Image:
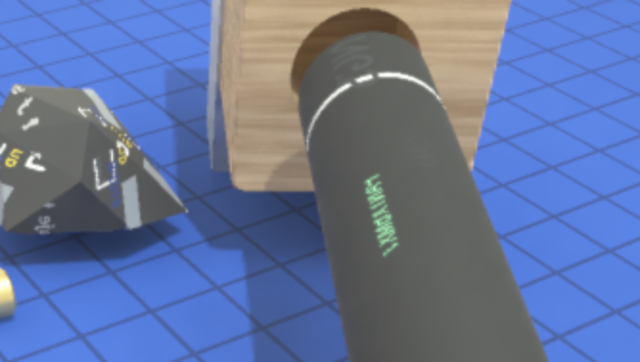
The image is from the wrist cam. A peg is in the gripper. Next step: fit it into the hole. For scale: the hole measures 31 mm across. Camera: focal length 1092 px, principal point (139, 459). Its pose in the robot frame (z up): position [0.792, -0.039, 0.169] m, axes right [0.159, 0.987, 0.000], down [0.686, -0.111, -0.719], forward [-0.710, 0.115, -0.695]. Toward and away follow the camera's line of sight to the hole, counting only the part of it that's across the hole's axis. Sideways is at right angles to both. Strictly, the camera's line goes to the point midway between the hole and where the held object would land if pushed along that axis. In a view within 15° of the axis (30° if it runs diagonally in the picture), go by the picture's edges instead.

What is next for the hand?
It's lined up and straight, so push it straight in.
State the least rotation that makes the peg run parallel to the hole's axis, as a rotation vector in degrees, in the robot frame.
[0, 0, 1]
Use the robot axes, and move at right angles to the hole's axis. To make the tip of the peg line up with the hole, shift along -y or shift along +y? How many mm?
0.0 mm
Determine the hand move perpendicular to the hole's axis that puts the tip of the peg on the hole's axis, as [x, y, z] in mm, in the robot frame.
[0.0, 0.0, -0.2]
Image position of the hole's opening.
(355, 73)
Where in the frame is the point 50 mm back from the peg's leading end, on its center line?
(398, 213)
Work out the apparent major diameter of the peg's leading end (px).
138 px
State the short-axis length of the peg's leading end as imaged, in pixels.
119 px
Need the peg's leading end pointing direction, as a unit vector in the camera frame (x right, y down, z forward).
[0.01, -0.69, 0.72]
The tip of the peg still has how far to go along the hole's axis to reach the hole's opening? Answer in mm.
12.6 mm
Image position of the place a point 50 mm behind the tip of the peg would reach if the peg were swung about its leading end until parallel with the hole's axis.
(401, 213)
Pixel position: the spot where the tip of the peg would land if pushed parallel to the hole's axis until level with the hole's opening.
(356, 72)
